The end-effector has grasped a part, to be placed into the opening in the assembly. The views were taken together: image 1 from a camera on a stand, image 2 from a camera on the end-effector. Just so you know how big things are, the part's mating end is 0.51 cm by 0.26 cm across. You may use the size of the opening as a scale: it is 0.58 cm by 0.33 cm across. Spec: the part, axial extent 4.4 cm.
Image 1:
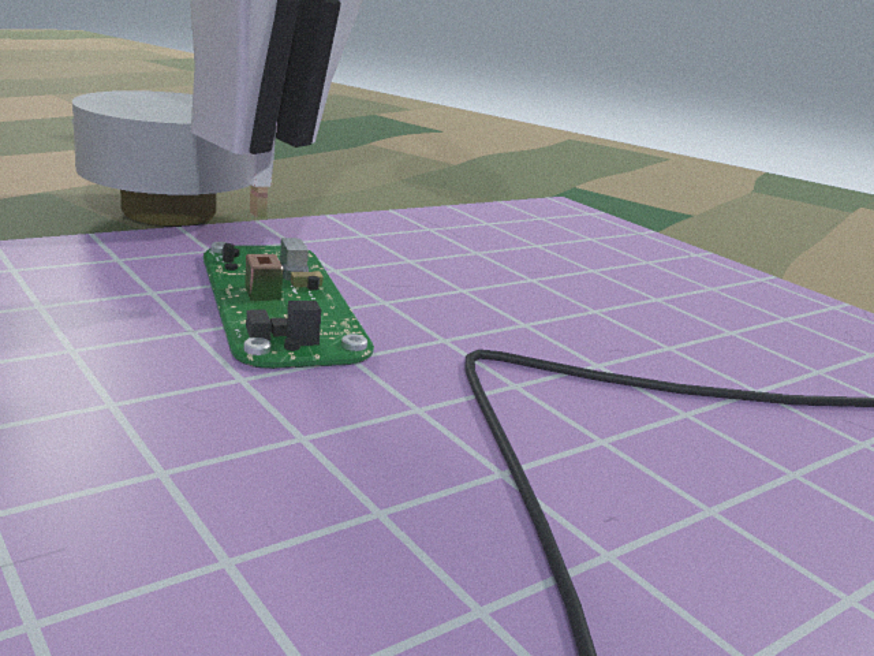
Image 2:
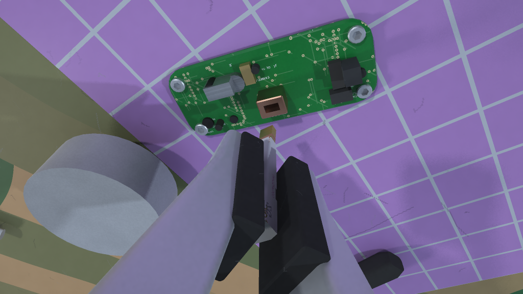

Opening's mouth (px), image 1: (264, 260)
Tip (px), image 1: (258, 215)
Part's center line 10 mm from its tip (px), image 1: (259, 176)
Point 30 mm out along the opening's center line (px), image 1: (268, 145)
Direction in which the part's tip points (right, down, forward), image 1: [-0.11, 0.92, 0.38]
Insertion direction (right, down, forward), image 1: [-0.11, 0.92, 0.38]
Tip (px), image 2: (268, 129)
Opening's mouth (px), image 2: (271, 108)
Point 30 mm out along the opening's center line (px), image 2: (266, 158)
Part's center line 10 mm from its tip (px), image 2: (266, 147)
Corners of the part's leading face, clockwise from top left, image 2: (260, 130), (272, 124), (276, 129), (264, 135)
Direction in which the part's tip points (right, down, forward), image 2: [0.09, -0.62, 0.78]
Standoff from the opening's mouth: 12 mm
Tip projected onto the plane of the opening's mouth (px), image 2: (270, 112)
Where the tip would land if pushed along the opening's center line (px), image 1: (256, 258)
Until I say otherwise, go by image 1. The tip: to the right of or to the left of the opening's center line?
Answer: Left
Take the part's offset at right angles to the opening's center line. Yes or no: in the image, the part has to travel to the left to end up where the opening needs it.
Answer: No
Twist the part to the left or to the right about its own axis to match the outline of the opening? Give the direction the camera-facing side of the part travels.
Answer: Left
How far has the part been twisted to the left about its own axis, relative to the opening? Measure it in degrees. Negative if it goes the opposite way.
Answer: -13
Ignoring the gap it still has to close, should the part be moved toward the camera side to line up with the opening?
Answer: Yes
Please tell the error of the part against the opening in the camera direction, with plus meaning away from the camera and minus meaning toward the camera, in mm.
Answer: +1 mm
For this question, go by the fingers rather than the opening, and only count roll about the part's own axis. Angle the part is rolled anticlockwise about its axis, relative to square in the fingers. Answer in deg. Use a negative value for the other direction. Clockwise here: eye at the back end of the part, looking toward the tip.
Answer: -28
